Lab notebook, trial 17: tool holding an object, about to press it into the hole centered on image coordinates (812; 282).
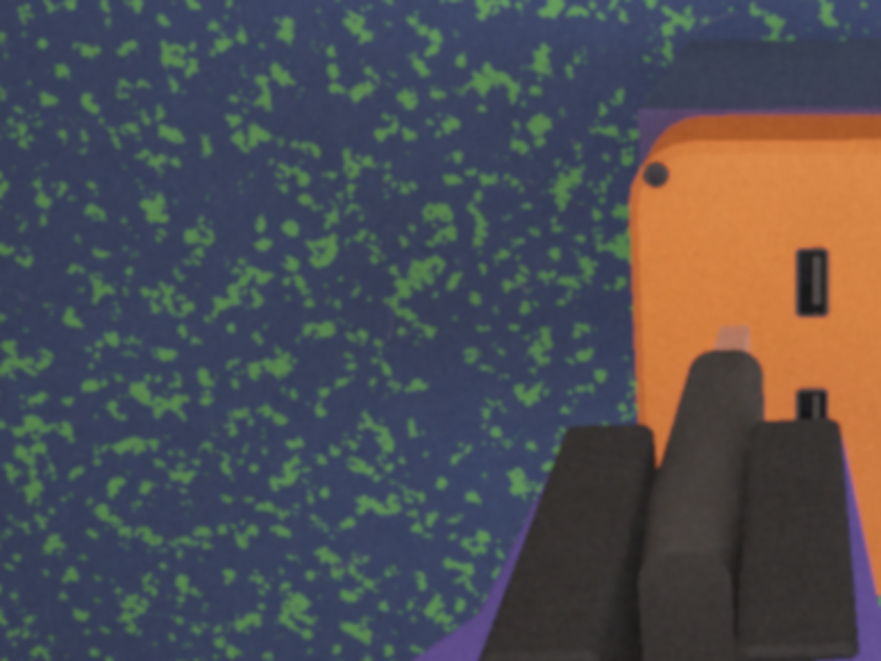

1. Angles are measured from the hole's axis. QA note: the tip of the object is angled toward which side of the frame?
Right
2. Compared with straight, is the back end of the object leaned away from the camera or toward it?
Toward the camera
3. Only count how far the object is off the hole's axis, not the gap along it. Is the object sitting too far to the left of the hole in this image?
Yes
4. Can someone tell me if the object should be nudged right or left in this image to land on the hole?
It should be nudged right.
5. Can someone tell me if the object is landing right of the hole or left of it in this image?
It's landing left of it.
